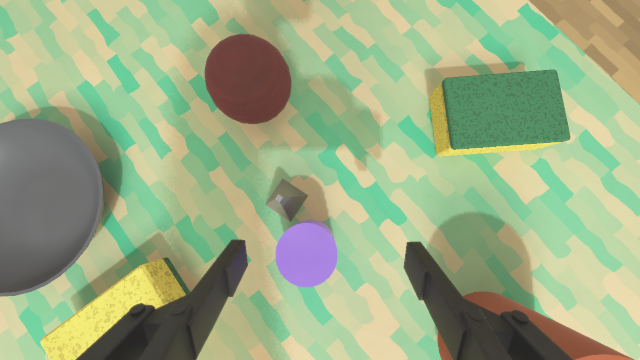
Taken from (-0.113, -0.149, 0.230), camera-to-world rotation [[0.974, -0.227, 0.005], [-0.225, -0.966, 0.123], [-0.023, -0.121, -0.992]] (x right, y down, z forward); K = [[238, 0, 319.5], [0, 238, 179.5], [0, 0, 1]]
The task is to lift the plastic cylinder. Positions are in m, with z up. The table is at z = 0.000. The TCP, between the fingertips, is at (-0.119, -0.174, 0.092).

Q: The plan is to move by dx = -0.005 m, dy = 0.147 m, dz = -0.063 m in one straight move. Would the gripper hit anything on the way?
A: Yes
